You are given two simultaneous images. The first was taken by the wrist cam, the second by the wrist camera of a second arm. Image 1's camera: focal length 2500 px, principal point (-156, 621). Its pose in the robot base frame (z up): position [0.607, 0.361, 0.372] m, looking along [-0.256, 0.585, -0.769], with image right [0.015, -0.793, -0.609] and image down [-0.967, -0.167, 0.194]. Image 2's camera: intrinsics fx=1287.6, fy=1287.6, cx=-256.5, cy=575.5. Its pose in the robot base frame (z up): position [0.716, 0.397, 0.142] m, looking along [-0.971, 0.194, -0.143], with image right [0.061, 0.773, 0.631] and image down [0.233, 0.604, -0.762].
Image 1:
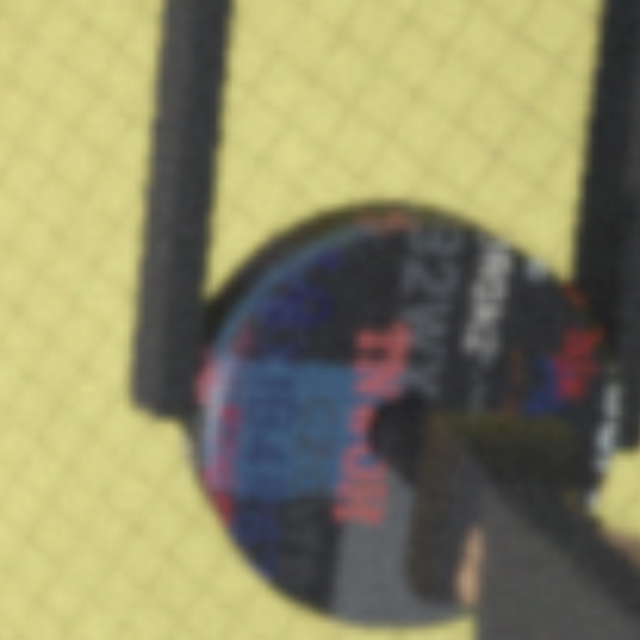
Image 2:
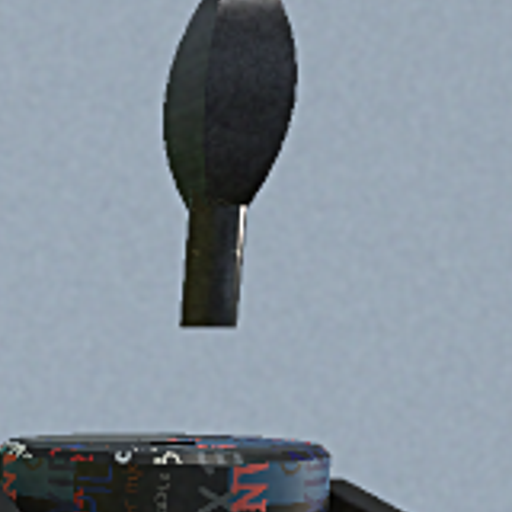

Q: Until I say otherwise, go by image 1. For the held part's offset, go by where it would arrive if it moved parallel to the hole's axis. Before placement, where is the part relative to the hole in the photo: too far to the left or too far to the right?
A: It's too far to the left.
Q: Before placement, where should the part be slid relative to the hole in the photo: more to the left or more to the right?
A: It should be slid more to the right.
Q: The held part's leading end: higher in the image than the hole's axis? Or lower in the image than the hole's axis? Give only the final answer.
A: higher
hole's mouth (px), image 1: (402, 430)
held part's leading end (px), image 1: (411, 436)
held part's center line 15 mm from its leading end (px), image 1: (455, 478)
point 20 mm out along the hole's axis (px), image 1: (461, 490)
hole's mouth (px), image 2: (169, 442)
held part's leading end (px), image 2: (208, 328)
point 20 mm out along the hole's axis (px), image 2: (178, 270)
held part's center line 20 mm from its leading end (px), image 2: (222, 146)
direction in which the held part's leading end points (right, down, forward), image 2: [-0.01, 0.98, 0.19]
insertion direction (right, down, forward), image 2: [0.00, 0.99, 0.17]
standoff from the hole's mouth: 13.4 mm
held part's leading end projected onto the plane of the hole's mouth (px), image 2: (201, 444)
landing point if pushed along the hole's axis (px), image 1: (375, 398)
